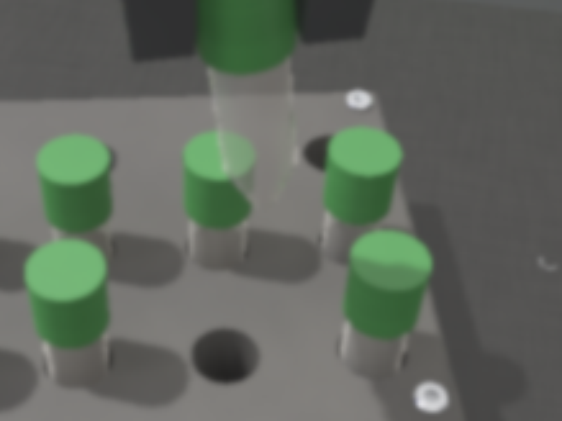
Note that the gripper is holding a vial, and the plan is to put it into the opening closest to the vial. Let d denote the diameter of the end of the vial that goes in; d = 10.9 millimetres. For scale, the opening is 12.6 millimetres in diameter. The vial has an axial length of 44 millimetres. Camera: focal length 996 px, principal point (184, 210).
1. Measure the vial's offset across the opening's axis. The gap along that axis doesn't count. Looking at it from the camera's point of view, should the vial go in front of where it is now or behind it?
front
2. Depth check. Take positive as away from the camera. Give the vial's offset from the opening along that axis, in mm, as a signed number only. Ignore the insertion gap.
+1.2
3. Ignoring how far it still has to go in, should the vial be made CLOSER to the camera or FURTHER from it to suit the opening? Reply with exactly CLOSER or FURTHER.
CLOSER
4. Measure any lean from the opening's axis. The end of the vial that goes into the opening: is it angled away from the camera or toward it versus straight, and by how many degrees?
Away from the camera, 2°
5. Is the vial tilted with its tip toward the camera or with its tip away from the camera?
It's tilted 2° with its tip away from the camera.
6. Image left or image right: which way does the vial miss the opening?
Image right
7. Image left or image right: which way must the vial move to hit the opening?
Image left
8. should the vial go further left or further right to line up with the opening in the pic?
further left
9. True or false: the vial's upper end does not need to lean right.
false
